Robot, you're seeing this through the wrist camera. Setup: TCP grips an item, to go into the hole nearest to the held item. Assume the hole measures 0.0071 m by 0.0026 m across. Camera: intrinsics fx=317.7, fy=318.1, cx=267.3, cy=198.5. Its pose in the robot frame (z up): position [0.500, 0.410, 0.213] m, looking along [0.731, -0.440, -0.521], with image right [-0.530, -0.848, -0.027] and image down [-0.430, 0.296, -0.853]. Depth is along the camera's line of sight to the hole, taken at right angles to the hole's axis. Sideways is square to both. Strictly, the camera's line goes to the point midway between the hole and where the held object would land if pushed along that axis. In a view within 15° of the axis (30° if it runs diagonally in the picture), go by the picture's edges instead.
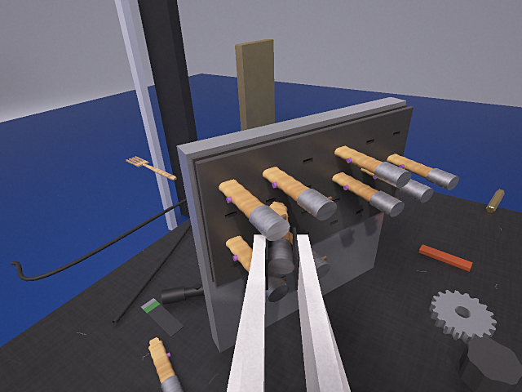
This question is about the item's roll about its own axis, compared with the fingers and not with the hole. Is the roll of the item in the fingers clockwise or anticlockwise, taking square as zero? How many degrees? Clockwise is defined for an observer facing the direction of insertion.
Can't tell exactly from this view: probably between 32 deg clockwise and 4 deg clockwise. A closer look or another angle would help.
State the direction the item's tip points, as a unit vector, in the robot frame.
[0.85, -0.53, -0.01]
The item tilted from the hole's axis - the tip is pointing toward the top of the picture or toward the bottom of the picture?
Up
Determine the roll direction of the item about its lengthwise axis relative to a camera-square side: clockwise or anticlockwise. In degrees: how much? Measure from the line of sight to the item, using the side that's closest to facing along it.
Unclear from this view: somewhere between 25 deg clockwise and 4 deg anticlockwise. I'd look again from closer, or from another side.
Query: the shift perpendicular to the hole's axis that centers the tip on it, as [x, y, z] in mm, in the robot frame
[0.0, 1.7, 0.1]
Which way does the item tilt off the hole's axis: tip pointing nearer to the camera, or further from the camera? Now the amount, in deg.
Further, 23 deg
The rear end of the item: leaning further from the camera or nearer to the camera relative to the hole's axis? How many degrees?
Nearer, 23 deg
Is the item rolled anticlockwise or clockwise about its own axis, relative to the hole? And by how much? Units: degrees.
Unclear from this view: somewhere between 22 deg clockwise and 6 deg anticlockwise. A closer look or another angle would help.
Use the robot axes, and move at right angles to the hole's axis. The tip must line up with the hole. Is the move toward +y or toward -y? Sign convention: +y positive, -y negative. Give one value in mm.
+2
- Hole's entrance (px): (271,200)
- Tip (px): (277,203)
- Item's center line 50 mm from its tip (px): (281,265)
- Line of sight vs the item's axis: 32 deg
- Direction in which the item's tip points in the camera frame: [0.00, -0.51, 0.86]
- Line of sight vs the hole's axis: 44 deg
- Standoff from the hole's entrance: 4 mm
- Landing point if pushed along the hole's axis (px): (273,200)
